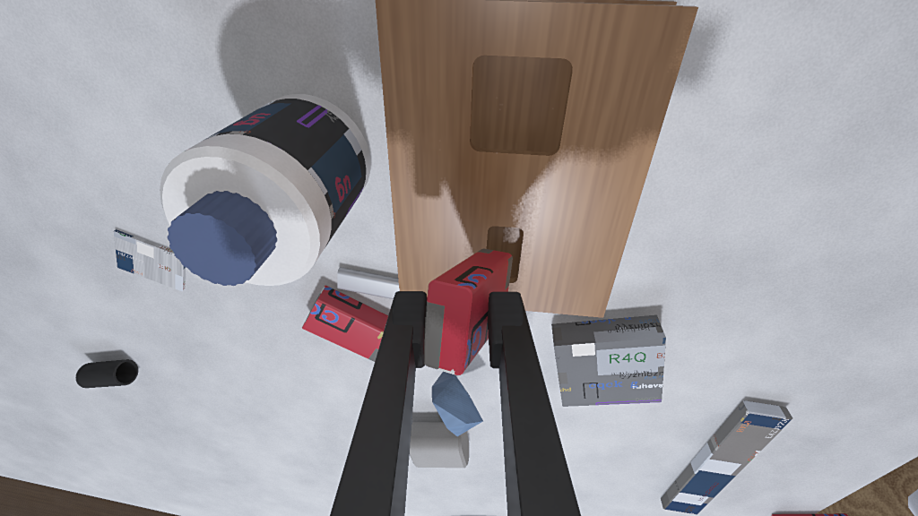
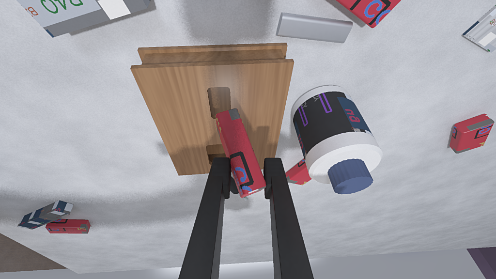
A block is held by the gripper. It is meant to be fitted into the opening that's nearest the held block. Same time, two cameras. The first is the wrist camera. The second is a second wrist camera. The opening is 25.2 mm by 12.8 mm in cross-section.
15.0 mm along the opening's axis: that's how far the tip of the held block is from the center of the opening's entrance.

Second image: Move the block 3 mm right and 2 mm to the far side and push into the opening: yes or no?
No. That move goes the wrong way. Swing the block's rear end 16.2° left and 20.8° to the near side, pivoting on its tip. Shift the block 3 mm left and 2 mm to the far side. Then slide it straight in.

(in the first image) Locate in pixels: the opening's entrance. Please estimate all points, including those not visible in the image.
[503, 255]

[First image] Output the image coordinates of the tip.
[492, 284]

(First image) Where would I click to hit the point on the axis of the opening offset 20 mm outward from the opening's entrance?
[501, 290]

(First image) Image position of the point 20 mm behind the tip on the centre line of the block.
[473, 302]

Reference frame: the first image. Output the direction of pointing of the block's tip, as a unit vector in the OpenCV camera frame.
[0.35, -0.21, 0.91]

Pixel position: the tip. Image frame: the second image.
[226, 119]

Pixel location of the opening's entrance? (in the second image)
[220, 103]

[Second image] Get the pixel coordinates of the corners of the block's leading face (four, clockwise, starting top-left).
[215, 113], [236, 107], [234, 124], [217, 129]

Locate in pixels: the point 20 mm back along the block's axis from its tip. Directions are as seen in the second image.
[238, 152]

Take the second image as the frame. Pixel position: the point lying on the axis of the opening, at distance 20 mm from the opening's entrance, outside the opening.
[220, 128]

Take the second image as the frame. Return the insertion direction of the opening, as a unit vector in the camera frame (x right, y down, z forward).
[-0.10, -0.78, 0.62]

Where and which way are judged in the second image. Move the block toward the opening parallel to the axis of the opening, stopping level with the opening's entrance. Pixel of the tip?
[225, 101]

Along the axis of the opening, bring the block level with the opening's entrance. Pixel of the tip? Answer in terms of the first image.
[494, 259]
